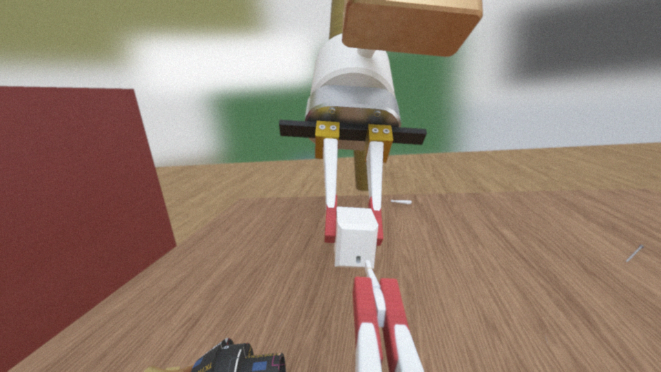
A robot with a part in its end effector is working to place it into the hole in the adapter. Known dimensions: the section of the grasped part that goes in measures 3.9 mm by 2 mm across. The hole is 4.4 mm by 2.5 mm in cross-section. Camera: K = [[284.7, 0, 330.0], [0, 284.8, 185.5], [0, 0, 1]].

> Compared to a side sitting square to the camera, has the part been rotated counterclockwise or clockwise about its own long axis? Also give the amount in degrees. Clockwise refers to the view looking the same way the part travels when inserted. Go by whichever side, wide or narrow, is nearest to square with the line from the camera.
Unclear from this view: probably between 24° clockwise and 11° counterclockwise. A closer look or another angle would help.
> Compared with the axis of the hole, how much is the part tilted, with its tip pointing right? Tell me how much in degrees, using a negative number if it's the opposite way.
0
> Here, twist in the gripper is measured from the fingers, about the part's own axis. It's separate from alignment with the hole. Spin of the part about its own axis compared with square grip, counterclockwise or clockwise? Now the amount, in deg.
Unclear from this view: probably between 6° clockwise and 29° counterclockwise. A closer look or another angle would help.
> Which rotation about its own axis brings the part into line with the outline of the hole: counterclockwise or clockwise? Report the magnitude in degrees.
Hard to tell from this view: probably between 25° clockwise and 10° counterclockwise. A closer look or another angle would help.
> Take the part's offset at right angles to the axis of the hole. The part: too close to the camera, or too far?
Too close
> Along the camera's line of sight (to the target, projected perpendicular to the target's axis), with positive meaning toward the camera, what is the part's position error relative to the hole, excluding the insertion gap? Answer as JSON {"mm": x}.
{"mm": 8.0}
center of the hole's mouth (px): (358, 259)
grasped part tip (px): (367, 264)
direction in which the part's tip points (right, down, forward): [0.00, -0.22, 0.98]
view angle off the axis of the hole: 28°
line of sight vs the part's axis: 29°
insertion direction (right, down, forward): [0.00, -0.22, 0.98]
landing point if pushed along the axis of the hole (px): (362, 244)
